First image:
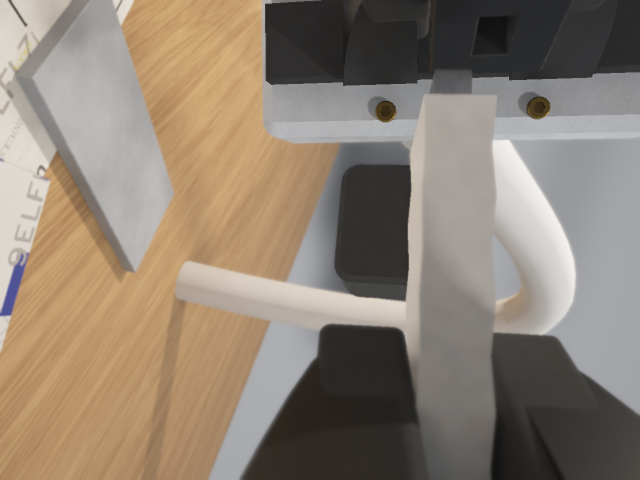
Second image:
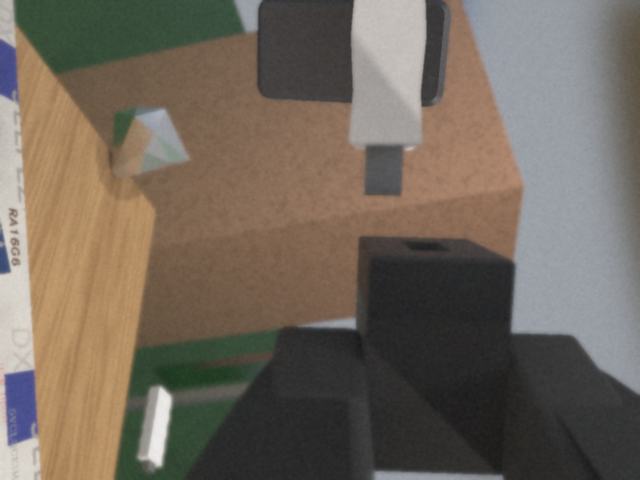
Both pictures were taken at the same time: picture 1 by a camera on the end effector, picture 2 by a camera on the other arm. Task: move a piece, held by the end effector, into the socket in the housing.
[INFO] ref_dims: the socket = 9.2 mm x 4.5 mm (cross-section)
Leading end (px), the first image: [448, 84]
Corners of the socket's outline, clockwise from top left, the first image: [479, 17], [519, 15], [507, 54], [471, 56]
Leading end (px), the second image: [382, 194]
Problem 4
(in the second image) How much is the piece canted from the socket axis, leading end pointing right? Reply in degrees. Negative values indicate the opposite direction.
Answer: 1
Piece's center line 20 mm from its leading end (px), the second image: [387, 24]
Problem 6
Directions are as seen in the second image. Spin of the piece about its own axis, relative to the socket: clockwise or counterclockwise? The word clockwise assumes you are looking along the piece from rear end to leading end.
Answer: Clockwise
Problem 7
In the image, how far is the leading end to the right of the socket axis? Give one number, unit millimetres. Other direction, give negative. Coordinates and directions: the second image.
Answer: -5.5
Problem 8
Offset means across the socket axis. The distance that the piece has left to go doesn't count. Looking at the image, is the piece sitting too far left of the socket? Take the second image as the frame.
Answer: Yes
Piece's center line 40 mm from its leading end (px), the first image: [441, 418]
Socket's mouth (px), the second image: [425, 245]
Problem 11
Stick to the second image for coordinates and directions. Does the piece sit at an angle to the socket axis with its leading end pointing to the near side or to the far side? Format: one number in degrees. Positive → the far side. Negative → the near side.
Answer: 1
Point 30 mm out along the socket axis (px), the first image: [495, 277]
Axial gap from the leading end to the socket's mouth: 6.2 mm
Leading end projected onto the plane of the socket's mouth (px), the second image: [380, 244]
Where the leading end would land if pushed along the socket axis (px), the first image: [448, 38]
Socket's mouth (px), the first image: [493, 37]
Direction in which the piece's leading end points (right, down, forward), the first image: [0.05, -0.99, 0.16]
